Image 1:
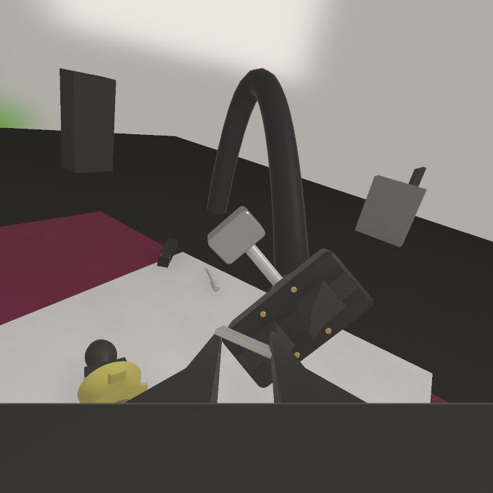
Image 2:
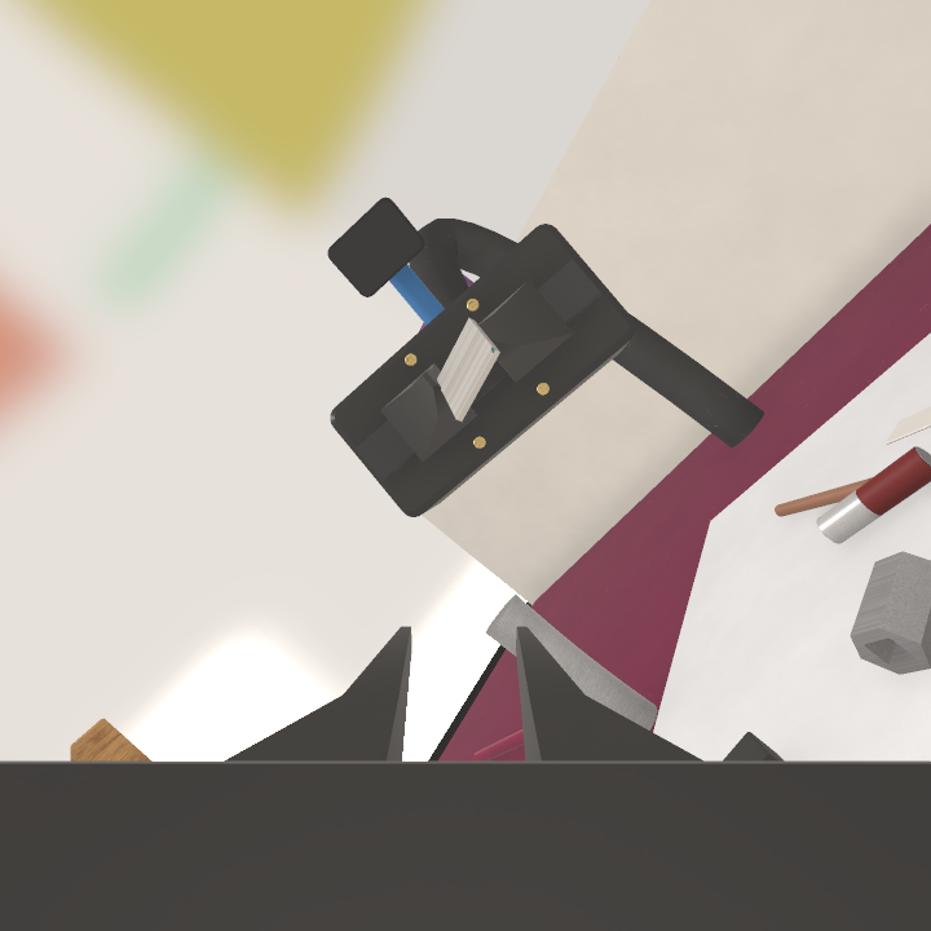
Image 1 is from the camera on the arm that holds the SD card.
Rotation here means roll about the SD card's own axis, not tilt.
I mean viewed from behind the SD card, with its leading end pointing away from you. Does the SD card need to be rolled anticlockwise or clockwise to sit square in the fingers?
Anticlockwise
